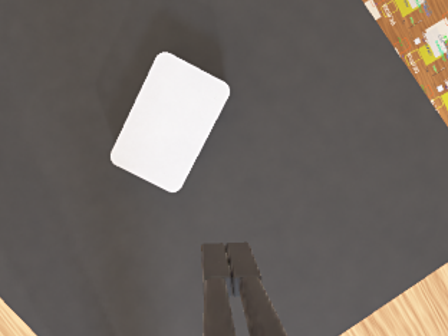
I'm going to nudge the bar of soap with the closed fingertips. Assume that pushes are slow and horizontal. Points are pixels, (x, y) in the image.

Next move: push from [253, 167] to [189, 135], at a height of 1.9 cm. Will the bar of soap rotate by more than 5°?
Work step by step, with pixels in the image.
In the image, it goes mostly left.
The center of mass is at [170, 123].
The push's line passes through the center of mass.
Pushing left, through the center of mass, slides it with almost no turn.
Answer: No
